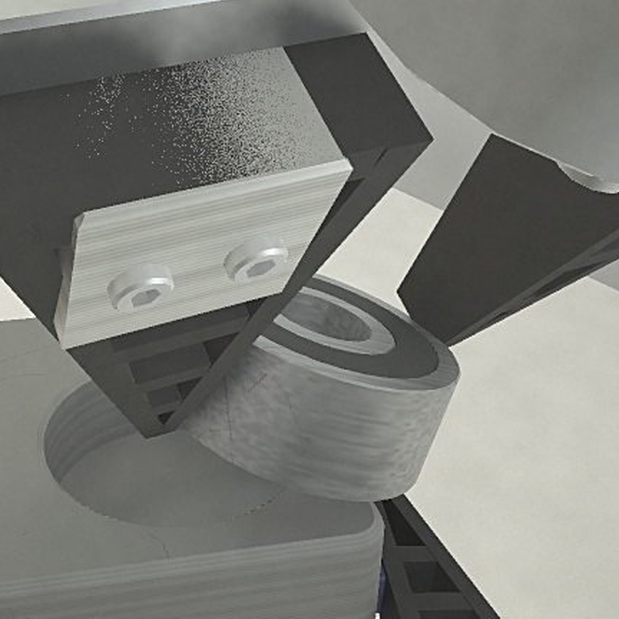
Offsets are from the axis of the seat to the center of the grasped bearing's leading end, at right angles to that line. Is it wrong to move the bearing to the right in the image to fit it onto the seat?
Yes
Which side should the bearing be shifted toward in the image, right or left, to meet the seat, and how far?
Left, 17.7 mm
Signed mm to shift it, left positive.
17.7 mm
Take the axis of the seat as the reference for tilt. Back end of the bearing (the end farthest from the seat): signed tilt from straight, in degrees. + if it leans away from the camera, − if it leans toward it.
9°
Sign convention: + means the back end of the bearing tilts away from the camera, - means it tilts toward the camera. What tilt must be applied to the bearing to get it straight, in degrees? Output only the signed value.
-9
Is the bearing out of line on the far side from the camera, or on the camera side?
On the camera side, 6.5 mm.
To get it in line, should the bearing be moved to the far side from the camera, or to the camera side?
To the far side from the camera, 6.5 mm.
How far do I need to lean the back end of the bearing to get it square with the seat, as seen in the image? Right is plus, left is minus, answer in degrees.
-17°
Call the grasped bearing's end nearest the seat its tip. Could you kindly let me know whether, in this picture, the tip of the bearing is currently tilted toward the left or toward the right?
The tip is tilted toward the left.
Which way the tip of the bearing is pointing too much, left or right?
It points too much to the left.
